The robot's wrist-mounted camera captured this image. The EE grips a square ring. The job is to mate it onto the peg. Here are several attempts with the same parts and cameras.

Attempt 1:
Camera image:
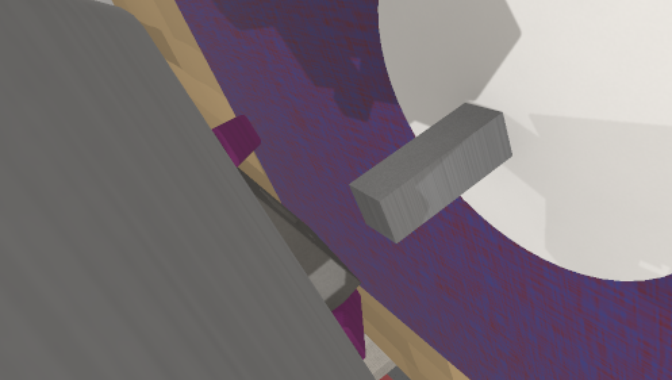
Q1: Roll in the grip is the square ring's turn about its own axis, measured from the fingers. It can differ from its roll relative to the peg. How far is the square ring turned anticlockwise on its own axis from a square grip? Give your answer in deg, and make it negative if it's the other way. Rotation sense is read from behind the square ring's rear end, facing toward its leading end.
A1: -17.1
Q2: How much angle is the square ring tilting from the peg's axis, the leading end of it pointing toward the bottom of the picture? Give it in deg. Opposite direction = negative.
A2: -12.8
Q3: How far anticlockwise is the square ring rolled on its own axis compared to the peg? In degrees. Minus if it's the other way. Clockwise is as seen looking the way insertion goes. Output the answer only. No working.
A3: 6.2
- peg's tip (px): (372, 213)
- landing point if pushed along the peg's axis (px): (334, 179)

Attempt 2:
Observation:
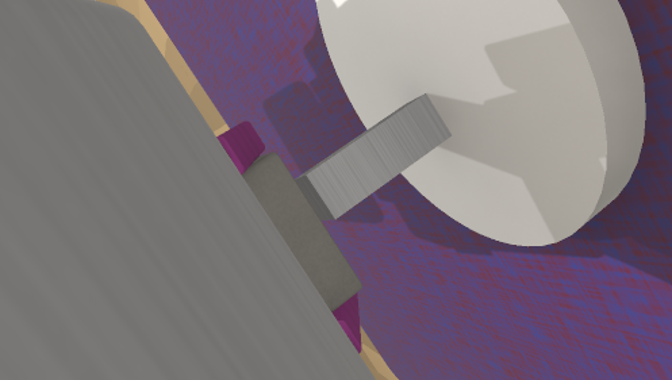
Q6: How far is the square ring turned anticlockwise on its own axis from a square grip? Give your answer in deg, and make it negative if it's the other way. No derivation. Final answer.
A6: 0.0
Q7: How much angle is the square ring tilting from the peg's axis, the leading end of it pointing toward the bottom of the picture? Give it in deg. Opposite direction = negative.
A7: -0.7
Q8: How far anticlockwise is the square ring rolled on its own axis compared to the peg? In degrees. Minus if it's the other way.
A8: -4.7
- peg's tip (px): (313, 198)
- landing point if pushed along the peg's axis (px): (317, 204)

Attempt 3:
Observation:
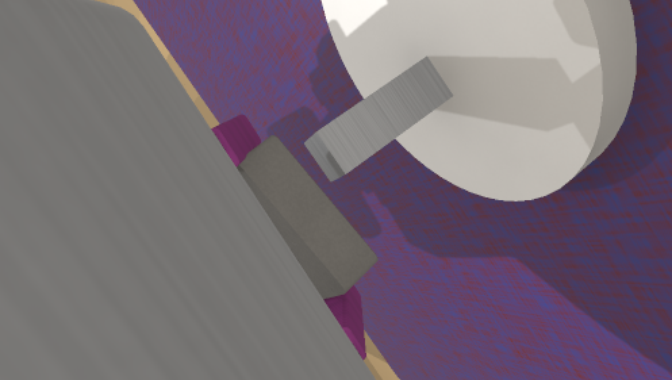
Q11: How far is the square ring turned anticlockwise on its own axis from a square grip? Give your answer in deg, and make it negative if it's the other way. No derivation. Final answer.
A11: 11.2
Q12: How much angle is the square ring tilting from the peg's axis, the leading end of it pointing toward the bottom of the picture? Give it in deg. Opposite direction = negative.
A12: -4.0
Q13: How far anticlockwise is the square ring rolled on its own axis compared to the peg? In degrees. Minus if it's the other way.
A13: 3.3
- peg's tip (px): (323, 158)
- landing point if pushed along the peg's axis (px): (345, 183)

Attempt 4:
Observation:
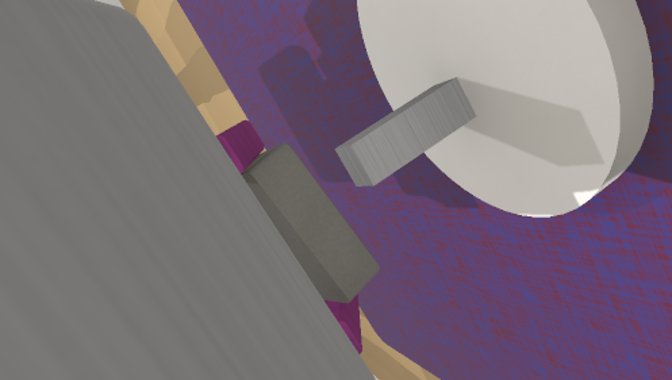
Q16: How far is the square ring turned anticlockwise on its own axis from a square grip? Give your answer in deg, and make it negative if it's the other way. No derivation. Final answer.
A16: 0.3
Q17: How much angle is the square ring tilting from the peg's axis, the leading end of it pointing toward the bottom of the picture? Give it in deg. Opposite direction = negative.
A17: -8.3
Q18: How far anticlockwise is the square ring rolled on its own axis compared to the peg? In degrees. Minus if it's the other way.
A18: 0.0
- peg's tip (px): (353, 166)
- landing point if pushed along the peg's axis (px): (373, 166)

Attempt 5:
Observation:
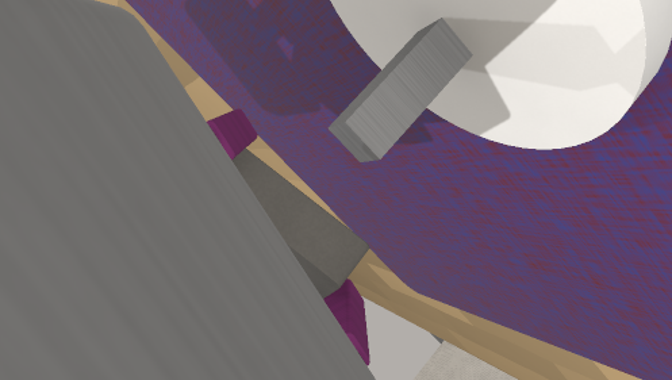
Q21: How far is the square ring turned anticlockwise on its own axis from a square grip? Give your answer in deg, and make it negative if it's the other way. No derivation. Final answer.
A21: 19.8
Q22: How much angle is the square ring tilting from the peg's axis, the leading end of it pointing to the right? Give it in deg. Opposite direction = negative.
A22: -2.8
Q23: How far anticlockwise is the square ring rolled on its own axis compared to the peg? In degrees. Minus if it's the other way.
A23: 18.4
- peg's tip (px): (353, 143)
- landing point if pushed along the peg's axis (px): (357, 148)

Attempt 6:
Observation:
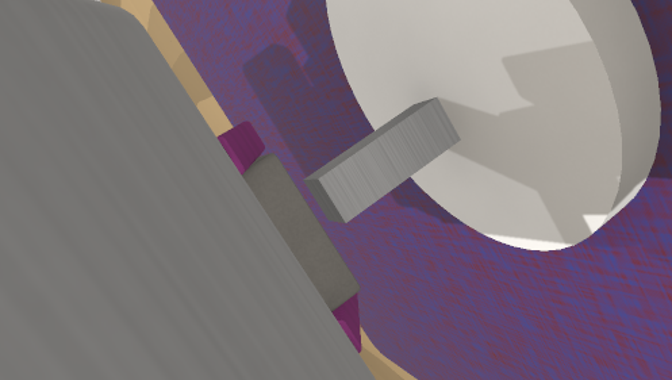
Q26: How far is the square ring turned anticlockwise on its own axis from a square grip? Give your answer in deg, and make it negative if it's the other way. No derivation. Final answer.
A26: 0.0
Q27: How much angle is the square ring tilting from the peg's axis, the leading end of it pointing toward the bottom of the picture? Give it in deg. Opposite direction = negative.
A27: 0.0
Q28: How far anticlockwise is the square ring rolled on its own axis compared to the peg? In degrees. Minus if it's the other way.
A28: 0.0
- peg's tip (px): (323, 200)
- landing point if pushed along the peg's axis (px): (323, 200)

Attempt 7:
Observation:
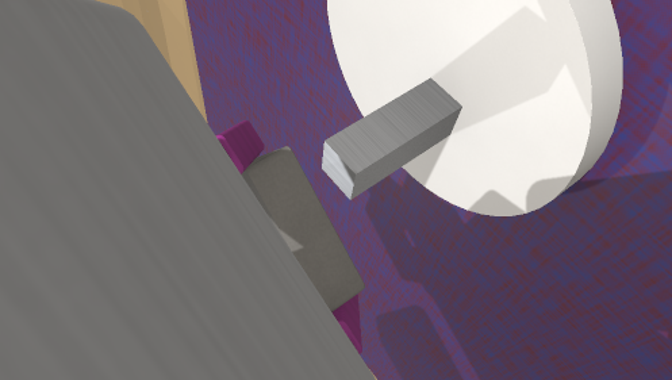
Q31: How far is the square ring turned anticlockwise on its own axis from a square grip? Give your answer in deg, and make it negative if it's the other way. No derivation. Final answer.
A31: -0.2
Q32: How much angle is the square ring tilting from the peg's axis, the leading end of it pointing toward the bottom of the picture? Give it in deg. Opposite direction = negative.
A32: 0.5
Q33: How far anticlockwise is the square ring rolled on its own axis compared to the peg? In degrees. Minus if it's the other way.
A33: -33.6
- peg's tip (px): (337, 171)
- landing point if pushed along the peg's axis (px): (353, 184)

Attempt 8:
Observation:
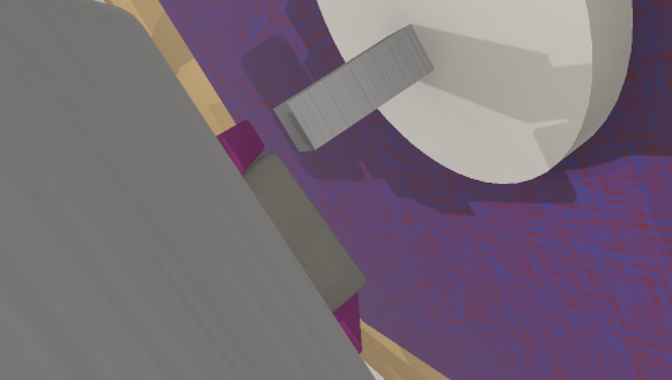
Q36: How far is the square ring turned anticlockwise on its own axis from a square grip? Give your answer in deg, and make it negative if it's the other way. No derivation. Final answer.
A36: 0.1
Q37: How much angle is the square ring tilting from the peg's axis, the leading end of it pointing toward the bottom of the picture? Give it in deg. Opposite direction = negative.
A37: -3.6
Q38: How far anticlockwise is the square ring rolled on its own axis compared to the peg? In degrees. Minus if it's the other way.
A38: 2.2
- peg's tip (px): (293, 128)
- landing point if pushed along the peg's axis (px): (332, 192)
